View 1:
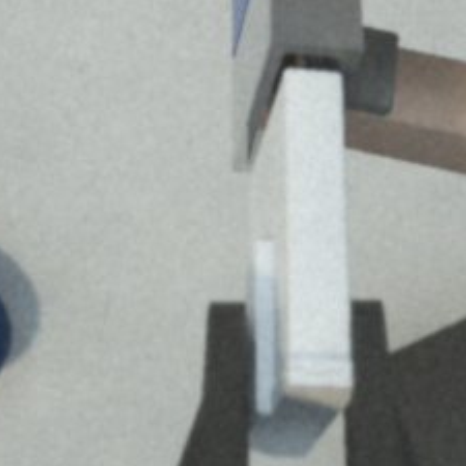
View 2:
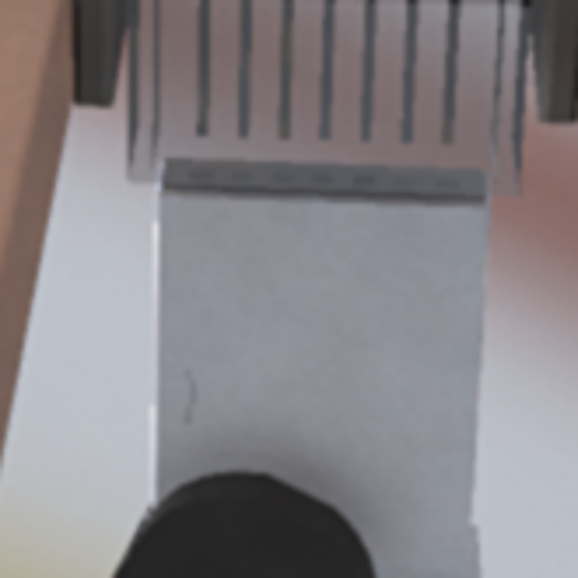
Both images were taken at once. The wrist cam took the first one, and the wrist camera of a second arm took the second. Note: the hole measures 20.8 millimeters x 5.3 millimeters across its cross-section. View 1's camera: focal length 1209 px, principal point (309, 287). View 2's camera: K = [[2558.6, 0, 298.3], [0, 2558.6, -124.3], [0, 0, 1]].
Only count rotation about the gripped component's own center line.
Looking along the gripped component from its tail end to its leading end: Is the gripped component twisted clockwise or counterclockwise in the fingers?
Clockwise
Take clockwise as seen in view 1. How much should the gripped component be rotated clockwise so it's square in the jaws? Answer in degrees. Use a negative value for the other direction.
-10.7
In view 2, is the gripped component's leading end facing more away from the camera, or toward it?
Toward
